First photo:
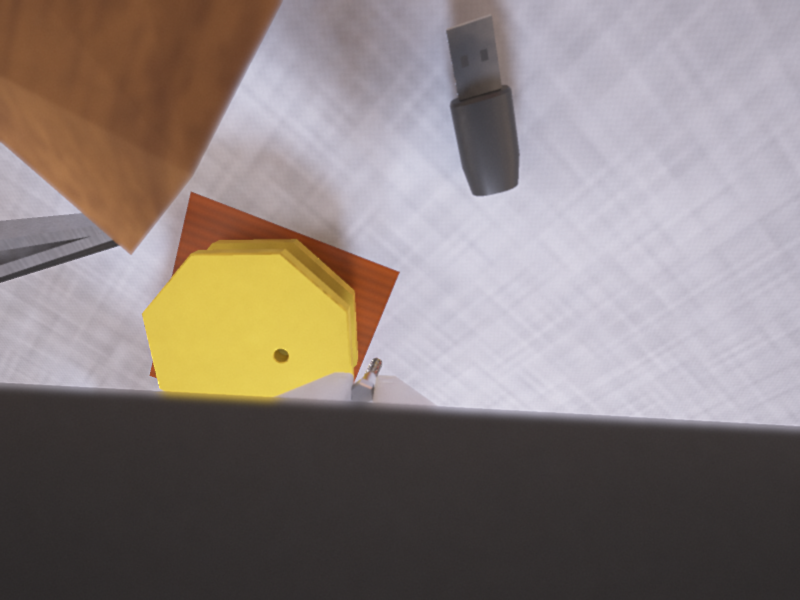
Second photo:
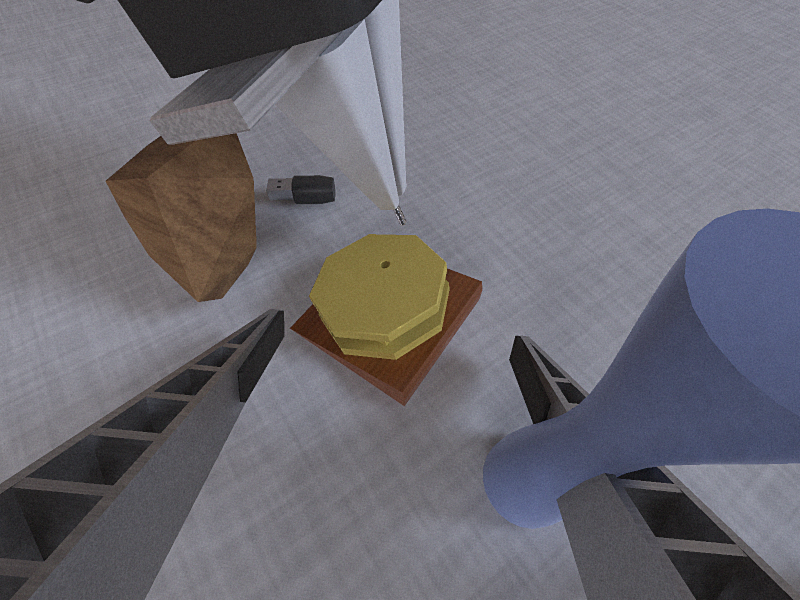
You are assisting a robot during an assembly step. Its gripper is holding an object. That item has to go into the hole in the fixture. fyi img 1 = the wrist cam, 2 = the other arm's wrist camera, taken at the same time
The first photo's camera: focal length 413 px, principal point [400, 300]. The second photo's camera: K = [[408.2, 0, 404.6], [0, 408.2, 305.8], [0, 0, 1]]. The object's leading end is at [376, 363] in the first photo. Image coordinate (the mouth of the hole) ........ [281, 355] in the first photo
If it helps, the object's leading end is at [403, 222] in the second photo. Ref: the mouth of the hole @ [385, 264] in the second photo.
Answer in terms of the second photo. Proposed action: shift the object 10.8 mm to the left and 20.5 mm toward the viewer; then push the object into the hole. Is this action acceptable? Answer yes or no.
No. Tilt the object's tail end 10 deg to the right and 2 deg away from the viewer, pivoting on its tip. Then make that move, and slide it straight in.
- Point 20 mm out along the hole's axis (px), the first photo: [253, 402]
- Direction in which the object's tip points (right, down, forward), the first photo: [0.11, -0.19, 0.98]
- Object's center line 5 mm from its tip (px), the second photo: [399, 214]
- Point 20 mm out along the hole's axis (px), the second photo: [373, 223]
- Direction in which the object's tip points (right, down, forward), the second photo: [0.32, 0.53, 0.78]
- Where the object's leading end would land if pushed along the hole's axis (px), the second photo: [403, 223]
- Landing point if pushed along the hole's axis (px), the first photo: [376, 362]

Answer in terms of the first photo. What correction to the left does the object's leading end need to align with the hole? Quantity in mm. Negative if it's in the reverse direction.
22.3

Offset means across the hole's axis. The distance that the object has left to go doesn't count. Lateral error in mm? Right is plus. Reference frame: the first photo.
22.3 mm
